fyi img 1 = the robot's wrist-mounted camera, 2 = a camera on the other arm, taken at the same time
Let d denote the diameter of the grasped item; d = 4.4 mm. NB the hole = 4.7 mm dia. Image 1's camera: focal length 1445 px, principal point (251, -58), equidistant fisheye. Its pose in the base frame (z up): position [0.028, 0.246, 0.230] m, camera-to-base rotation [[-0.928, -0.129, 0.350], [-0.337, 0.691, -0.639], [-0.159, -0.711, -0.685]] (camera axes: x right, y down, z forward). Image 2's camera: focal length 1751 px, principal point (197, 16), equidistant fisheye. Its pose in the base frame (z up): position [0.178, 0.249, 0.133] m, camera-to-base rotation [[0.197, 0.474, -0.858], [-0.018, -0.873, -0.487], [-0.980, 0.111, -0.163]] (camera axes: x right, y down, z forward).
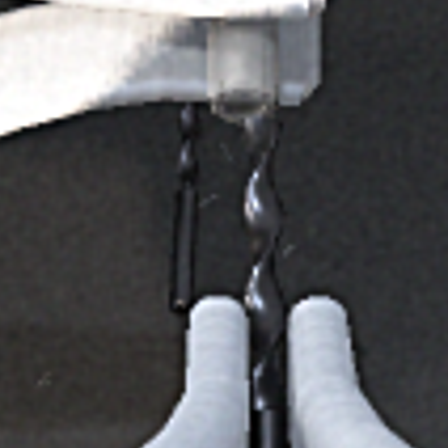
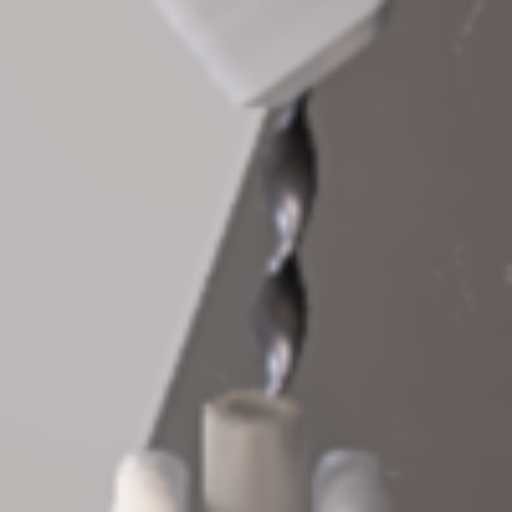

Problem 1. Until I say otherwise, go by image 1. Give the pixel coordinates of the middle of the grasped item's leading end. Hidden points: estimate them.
(262, 121)
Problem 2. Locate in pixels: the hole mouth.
(244, 106)
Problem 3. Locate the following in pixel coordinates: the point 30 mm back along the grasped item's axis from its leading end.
(266, 380)
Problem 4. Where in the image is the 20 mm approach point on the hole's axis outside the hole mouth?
(244, 269)
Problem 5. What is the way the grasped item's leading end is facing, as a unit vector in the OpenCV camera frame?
[-0.01, -0.79, 0.62]
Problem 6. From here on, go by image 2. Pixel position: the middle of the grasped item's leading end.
(274, 386)
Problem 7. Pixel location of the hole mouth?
(255, 406)
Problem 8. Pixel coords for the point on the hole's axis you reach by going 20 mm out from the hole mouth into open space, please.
(257, 151)
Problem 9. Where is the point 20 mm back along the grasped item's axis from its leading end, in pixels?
(292, 133)
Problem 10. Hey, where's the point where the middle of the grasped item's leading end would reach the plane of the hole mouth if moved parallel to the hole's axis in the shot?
(274, 397)
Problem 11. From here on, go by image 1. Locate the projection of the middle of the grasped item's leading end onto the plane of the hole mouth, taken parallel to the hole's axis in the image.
(262, 114)
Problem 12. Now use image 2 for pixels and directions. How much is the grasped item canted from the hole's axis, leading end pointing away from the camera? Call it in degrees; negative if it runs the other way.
-0.7
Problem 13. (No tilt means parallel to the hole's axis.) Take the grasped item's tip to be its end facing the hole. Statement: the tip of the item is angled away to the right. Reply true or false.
false
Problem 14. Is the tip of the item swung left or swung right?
It's swung left.
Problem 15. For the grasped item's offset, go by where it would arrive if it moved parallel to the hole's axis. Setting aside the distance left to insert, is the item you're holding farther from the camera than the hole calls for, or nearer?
Farther
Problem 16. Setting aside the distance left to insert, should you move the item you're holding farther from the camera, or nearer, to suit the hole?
Nearer
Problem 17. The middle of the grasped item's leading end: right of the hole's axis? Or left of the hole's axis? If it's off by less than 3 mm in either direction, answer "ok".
ok
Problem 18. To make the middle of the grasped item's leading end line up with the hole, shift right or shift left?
Left
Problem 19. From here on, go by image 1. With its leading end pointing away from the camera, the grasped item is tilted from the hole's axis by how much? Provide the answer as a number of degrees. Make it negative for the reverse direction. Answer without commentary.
-3.1
